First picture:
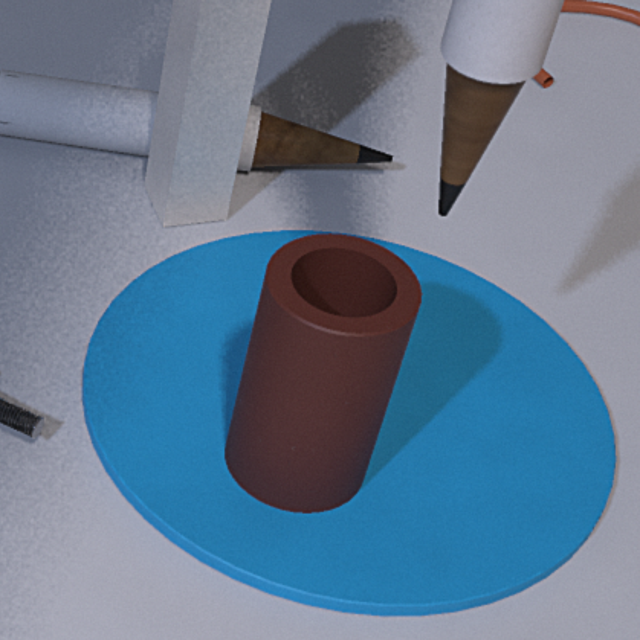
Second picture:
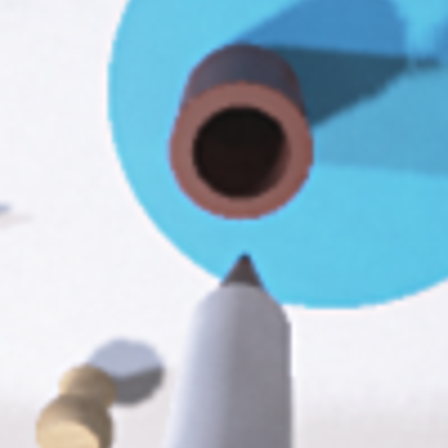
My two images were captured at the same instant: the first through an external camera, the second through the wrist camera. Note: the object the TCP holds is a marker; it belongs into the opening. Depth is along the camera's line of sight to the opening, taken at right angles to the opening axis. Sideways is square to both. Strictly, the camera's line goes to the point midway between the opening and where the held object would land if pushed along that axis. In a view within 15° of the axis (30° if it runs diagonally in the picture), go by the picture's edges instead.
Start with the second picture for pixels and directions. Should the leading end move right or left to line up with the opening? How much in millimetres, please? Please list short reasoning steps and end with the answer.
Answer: Leading end at (245, 256), opening at (241, 152)
Gap along the axis ≈ 22.9 mm
Pushed straight in, it lands at (245, 216)
Its miss has a component of 5.1 px right
Scale that way ≈ 5.03 px/mm
Offset = 5.1 / 5.03 = 1.0 mm
Answer: Left, 1.0 mm
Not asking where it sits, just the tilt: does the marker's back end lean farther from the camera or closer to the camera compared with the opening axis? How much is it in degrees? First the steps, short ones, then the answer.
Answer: Leading end at (245, 256)
50 mm back along its center line: (234, 383)
If it were straight, that would be at (244, 384)
The difference has a component of 0.9 px closer to the camera
At about 6.4 px/mm, that's 0.9 / 6.4 = 0.1 mm
Its back end leans asin(0.1 / 50) = 0° that way
Answer: 0 degrees
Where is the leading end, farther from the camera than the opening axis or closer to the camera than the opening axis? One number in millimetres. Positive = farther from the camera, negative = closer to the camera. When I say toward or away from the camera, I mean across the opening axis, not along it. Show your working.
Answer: The second picture: leading end at (245, 256), opening at (241, 152)
The first picture: leading end at (442, 213), opening at (343, 281)
Let g be the gap along the axis, d the offset away from the second picture's camera, and s the offset to the right in the second picture
s ≈ 1.0 mm
In the second picture it looks 18.9 mm out along the axis: 0.26 g + 0.97 d - 0.01 s = 18.9
In the first picture it looks 15.5 mm out along the axis: 0.77 g - 0.21 d + 0.6 s = 15.5
Solving: g = 23.0 mm, d = 13.3 mm
Answer: 13.3
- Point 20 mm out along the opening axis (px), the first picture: (367, 197)
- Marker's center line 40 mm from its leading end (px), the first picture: (502, 17)
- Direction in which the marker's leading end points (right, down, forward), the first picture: [-0.01, 0.68, 0.73]
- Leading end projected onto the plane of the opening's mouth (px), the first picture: (411, 310)
